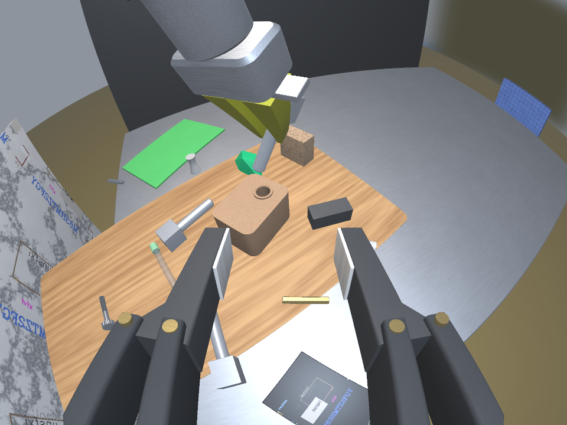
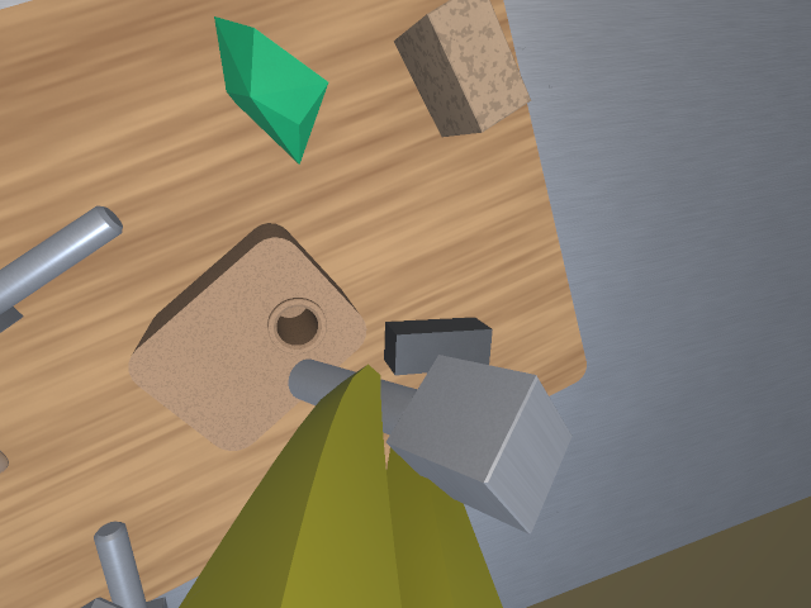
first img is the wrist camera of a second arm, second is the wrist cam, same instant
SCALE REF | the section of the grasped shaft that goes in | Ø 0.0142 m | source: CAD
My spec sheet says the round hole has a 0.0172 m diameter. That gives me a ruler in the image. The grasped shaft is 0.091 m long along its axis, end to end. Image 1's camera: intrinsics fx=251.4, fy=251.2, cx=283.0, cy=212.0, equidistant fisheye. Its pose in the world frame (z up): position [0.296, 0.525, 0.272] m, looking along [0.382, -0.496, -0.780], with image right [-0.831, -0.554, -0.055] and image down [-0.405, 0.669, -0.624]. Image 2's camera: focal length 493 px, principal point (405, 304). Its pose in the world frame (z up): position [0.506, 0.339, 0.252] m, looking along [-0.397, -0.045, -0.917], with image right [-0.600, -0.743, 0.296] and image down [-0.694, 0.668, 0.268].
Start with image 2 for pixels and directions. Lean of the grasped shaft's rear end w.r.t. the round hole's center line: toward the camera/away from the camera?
toward

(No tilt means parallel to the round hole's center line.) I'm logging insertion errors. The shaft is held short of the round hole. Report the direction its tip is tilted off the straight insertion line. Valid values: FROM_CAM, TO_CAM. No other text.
FROM_CAM

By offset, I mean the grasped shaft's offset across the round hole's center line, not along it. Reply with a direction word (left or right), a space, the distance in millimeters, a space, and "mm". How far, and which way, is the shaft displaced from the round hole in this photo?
left 3.4 mm

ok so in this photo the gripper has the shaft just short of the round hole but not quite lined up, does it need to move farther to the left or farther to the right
farther to the right

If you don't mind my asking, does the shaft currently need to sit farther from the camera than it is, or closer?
closer

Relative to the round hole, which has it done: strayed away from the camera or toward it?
away

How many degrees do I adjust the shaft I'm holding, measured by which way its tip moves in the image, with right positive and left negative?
29°
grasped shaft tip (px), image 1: (258, 169)
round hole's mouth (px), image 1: (262, 190)
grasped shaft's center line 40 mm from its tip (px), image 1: (270, 137)
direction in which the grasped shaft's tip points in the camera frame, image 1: [-0.37, 0.76, 0.54]
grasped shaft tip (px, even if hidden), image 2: (302, 378)
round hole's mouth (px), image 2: (297, 327)
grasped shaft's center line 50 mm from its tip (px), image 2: (404, 412)
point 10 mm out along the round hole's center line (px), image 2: (300, 335)
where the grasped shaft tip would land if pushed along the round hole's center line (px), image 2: (293, 340)
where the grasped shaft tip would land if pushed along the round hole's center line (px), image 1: (262, 194)

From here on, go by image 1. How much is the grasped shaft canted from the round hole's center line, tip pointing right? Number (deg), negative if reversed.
-27

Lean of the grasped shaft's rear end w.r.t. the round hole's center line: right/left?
right

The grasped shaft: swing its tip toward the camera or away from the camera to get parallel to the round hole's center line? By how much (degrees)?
away, 11°

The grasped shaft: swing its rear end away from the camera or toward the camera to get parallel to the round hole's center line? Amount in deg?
toward, 11°
